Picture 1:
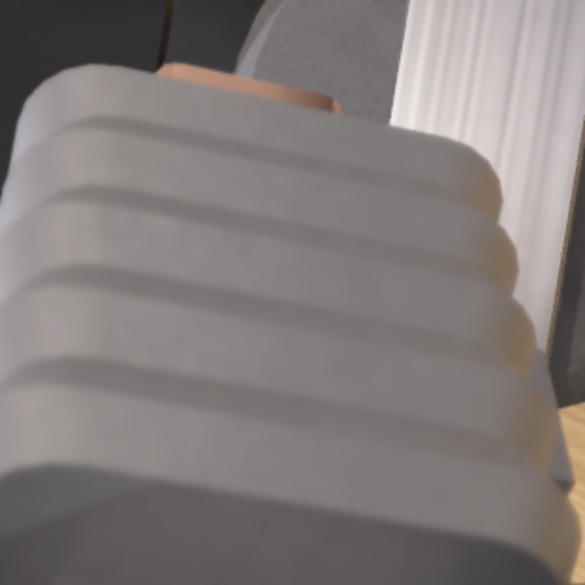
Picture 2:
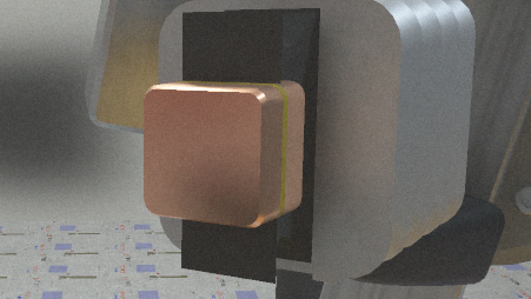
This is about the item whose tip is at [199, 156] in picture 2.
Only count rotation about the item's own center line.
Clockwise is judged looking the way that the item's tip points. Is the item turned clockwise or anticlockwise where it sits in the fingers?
Clockwise
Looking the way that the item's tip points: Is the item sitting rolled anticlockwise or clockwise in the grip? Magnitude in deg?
Clockwise, 13.6°
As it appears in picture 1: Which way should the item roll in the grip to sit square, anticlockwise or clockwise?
Anticlockwise
